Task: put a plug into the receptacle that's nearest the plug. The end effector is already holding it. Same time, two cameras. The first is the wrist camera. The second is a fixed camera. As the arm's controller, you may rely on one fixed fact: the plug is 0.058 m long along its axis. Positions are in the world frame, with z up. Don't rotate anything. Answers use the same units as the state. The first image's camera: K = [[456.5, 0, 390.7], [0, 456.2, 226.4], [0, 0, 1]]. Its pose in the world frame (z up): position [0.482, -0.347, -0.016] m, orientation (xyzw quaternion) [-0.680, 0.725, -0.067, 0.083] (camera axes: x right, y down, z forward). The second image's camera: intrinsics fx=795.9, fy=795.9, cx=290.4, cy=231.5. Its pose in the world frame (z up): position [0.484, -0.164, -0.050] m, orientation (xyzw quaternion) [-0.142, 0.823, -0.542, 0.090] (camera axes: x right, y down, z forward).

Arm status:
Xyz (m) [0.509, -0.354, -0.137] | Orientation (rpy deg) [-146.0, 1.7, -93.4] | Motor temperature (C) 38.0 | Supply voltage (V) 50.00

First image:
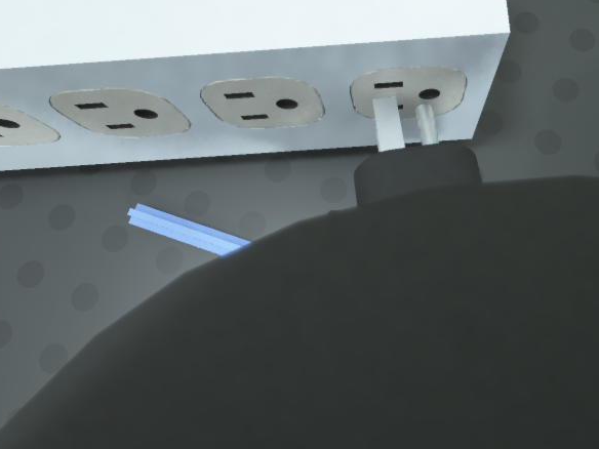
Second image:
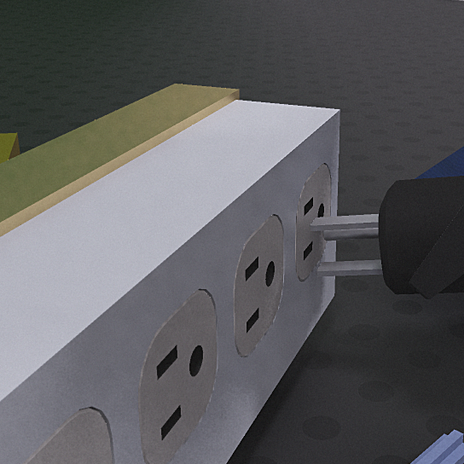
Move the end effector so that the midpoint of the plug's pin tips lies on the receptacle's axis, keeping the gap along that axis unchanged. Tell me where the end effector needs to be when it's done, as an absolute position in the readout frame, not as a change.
[0.509, -0.356, -0.133]
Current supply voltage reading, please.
50.00 V
